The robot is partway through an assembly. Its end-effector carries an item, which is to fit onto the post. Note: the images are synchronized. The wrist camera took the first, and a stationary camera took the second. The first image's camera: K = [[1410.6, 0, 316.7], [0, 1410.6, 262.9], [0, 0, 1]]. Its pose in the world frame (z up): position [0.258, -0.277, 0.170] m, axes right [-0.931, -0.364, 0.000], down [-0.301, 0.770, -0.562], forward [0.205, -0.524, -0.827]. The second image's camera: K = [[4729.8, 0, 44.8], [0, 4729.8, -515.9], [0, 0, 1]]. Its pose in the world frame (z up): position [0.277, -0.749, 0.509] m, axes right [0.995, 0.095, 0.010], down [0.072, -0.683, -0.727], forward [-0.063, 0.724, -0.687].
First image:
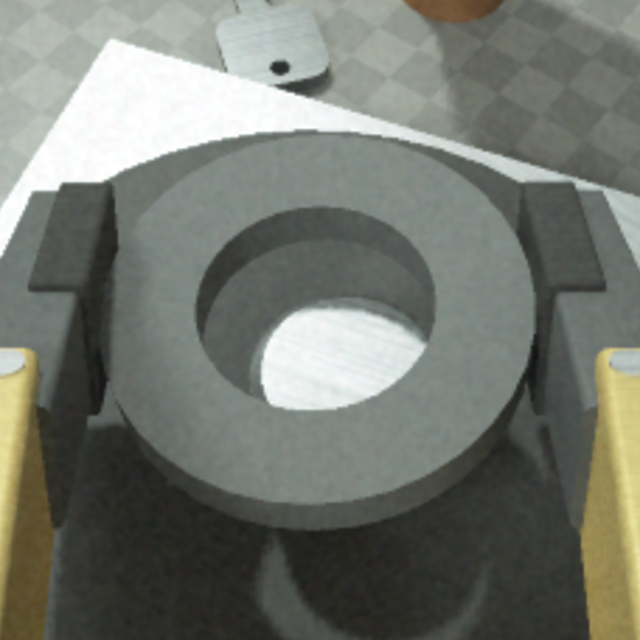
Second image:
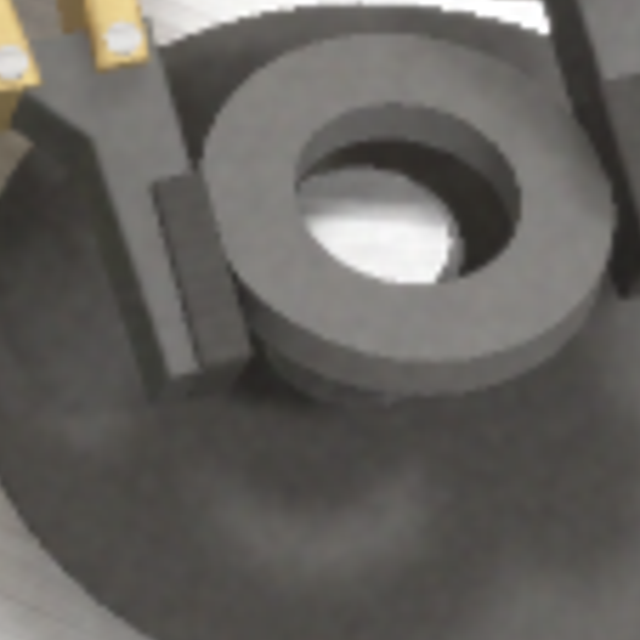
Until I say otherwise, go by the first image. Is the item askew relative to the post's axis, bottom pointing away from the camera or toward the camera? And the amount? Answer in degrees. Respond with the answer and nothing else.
0 degrees
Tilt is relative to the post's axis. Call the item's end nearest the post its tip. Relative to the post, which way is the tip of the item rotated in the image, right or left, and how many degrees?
Right, 4 degrees
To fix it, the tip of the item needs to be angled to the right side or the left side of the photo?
It needs to be angled to the left side.
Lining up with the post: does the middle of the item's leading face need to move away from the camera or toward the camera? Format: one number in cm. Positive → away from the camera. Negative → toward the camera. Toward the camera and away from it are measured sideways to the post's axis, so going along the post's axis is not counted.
-0.27
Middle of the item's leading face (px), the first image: x=319, y=334
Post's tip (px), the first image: x=348, y=370
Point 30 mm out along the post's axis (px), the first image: x=354, y=235
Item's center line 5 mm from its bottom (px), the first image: x=316, y=313
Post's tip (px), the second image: x=363, y=237
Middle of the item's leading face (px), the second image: x=400, y=227
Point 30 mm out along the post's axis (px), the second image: x=376, y=90
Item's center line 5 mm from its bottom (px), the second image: x=405, y=203
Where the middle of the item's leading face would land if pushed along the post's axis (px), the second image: x=398, y=247
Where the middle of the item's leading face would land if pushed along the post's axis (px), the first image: x=319, y=351
